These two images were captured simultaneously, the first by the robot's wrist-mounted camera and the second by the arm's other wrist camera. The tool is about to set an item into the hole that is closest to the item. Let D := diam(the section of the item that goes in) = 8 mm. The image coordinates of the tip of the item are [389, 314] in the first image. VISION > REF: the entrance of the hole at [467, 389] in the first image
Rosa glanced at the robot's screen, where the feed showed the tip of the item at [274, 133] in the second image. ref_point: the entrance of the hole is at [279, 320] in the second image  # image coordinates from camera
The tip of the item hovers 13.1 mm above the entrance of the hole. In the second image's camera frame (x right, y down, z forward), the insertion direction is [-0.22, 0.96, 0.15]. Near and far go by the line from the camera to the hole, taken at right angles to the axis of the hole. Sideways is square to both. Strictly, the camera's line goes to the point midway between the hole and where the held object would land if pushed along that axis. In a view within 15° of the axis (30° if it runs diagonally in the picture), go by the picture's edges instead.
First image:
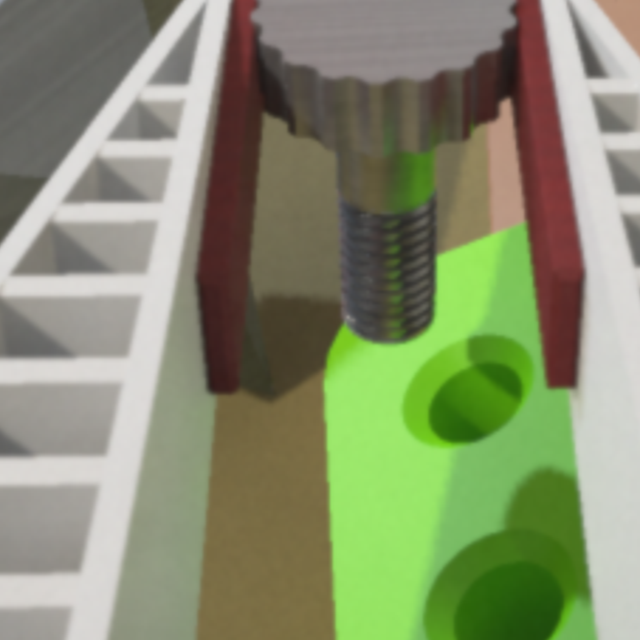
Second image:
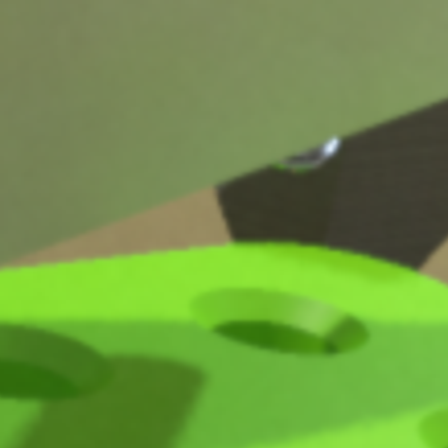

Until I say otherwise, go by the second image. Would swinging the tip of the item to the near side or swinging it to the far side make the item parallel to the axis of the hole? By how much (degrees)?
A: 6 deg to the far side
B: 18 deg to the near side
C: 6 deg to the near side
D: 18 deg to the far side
B
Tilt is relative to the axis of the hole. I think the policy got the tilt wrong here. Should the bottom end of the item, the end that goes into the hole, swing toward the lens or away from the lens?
toward
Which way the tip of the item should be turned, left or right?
It should be turned to the right.
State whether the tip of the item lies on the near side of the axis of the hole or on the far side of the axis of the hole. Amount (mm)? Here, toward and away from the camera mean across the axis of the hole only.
Near side, 0.4 mm
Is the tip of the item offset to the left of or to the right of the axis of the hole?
Left
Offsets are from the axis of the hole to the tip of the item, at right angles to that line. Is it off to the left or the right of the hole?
left
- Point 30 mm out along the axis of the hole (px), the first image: [318, 141]
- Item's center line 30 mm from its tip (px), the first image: [384, 7]
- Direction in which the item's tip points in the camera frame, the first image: [0.02, 0.83, 0.55]
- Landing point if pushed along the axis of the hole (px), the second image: [237, 314]
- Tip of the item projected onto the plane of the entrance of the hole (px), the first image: [451, 415]
